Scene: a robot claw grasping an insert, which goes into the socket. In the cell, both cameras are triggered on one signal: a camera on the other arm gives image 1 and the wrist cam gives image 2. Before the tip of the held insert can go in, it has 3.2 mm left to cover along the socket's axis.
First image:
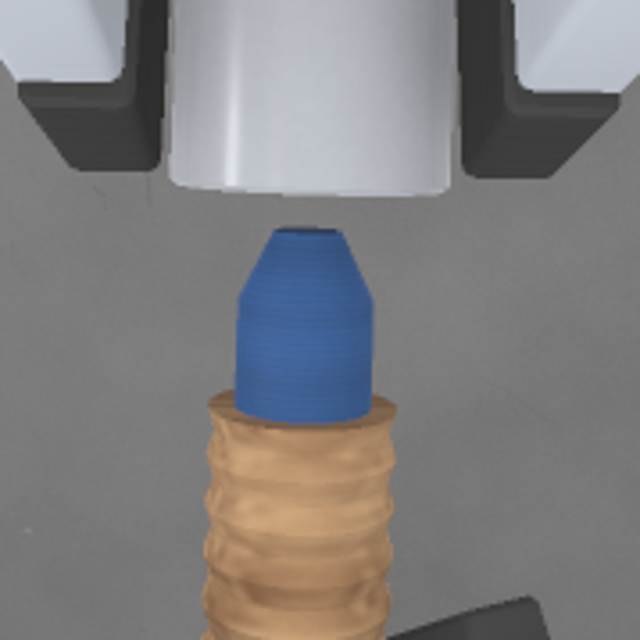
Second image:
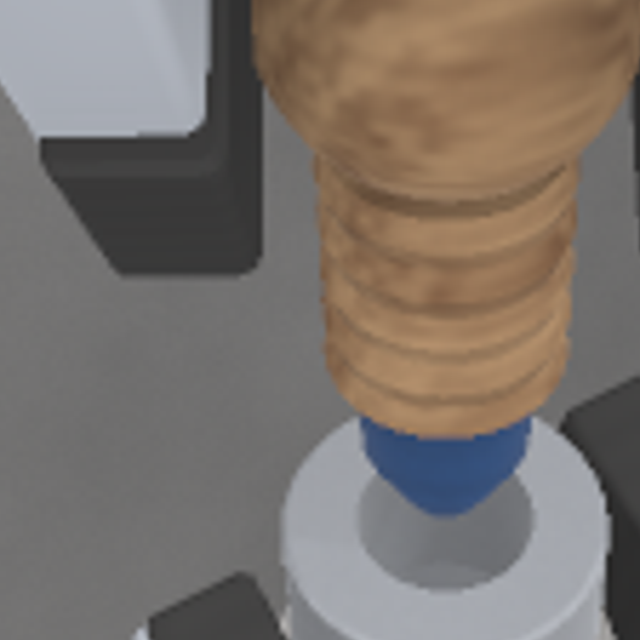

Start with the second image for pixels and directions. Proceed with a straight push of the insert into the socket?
Yes. It's lined up and straight, so slide it straight in.
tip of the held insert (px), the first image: (308, 230)
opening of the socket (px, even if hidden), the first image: (309, 186)
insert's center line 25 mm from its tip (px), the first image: (297, 579)
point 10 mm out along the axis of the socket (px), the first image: (305, 325)
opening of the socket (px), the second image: (445, 516)
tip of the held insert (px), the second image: (445, 484)
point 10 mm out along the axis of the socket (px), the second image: (445, 410)
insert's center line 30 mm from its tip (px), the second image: (447, 103)
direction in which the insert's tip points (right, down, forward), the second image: [-0.01, 0.75, 0.66]
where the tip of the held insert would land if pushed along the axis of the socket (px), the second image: (445, 516)
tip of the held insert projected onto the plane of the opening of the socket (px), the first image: (309, 186)
